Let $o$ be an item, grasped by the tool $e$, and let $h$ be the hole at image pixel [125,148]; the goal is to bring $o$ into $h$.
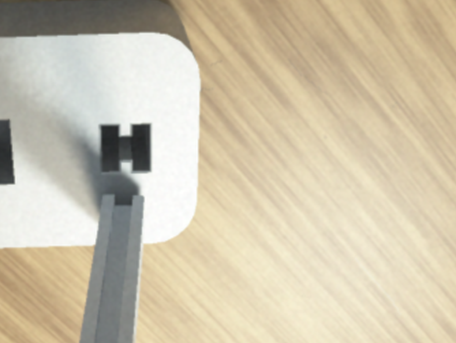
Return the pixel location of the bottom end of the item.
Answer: [123, 213]
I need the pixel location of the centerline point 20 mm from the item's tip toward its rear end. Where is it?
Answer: [118, 257]
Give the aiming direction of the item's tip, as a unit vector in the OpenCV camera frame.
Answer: [0.08, -0.60, 0.79]
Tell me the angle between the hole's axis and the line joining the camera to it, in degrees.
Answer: 20
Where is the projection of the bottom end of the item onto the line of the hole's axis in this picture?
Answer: [125, 151]
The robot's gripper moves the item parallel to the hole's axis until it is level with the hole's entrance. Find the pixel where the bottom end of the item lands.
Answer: [123, 210]
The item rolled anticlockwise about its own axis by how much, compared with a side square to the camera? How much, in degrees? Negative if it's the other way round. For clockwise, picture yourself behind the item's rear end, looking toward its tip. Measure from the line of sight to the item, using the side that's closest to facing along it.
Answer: 6
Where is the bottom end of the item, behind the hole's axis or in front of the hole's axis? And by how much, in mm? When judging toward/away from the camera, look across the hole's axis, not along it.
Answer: 15.5 mm behind
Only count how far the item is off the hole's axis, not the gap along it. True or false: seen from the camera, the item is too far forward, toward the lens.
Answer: False
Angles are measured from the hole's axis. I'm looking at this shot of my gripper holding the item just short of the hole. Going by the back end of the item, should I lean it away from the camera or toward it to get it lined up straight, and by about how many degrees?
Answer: Toward the camera, 4°
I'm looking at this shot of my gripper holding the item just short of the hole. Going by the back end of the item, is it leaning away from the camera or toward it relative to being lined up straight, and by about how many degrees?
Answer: Away from the camera, 4°
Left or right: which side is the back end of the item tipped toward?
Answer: Left
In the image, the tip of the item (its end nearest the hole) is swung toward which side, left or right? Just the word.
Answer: right
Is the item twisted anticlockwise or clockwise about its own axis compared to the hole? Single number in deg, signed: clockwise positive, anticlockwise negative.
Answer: 1
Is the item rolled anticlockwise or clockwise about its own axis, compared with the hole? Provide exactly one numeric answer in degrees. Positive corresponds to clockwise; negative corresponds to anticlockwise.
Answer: 1
